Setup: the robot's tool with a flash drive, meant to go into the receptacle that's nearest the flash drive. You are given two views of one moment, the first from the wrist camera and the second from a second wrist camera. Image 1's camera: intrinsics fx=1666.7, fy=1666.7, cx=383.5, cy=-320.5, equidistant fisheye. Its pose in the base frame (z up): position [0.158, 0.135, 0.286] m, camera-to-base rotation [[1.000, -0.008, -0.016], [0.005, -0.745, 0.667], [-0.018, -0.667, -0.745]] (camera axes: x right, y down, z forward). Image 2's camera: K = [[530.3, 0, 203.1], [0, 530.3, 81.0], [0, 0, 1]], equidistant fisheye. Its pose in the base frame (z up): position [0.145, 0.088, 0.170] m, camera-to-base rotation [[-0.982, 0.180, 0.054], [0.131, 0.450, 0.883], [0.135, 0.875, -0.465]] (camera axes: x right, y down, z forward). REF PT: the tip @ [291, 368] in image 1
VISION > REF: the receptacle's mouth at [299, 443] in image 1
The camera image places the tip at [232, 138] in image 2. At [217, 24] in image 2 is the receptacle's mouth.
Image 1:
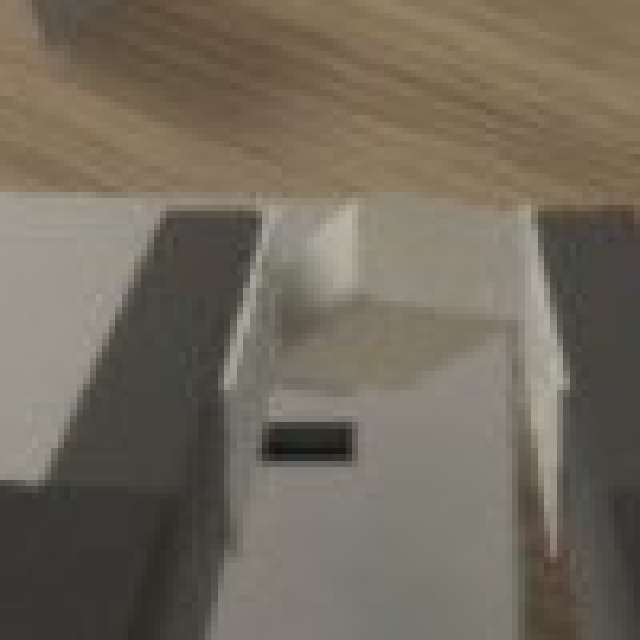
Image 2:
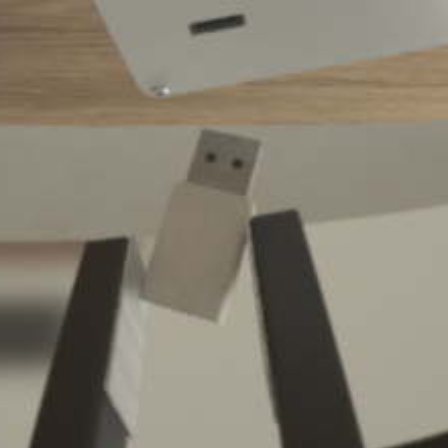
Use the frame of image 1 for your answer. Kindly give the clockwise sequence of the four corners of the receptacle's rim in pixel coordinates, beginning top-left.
[243, 421], [356, 423], [356, 464], [241, 463]
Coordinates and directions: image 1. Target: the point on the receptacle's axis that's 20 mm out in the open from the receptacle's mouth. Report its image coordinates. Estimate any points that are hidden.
[286, 390]
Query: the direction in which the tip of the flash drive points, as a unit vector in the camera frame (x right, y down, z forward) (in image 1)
[-0.39, 0.59, 0.71]
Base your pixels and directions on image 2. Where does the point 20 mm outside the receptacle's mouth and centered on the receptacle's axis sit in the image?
[231, 106]
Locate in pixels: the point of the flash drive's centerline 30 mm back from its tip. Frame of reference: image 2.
[188, 286]
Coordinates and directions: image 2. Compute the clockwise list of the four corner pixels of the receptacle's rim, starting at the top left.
[187, 23], [244, 13], [245, 25], [191, 35]
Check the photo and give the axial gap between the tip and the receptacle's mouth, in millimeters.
26.7 mm
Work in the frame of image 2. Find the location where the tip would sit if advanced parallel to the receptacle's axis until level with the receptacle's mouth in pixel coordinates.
[213, 25]
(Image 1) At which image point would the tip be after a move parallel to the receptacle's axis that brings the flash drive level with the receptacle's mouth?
[307, 442]
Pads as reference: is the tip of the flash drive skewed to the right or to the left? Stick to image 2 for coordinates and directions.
right
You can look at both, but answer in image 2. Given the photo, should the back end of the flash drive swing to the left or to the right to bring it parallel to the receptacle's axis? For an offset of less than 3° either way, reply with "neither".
right
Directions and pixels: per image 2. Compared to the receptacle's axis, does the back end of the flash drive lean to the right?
no
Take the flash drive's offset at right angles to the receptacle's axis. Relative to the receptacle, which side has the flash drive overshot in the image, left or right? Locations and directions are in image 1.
Right
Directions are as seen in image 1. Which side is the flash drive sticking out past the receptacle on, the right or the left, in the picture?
right
